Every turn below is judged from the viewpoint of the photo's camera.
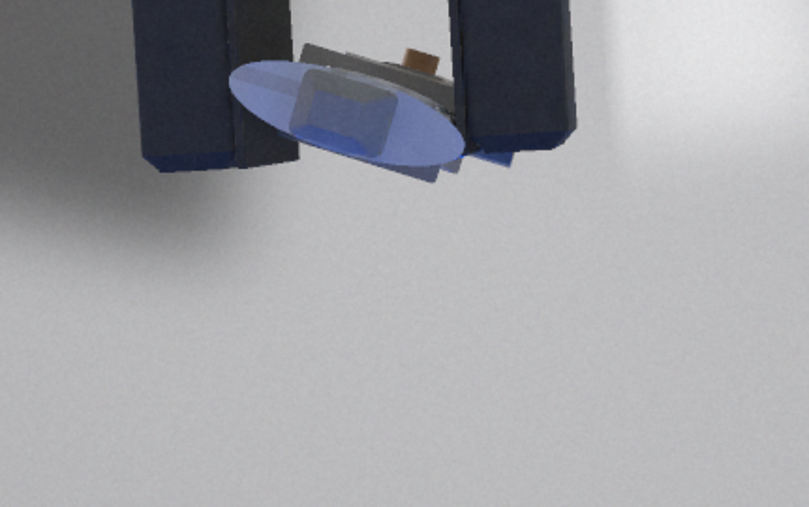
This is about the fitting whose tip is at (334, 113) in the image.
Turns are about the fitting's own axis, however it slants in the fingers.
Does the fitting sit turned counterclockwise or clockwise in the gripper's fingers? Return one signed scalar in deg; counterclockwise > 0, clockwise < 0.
-21
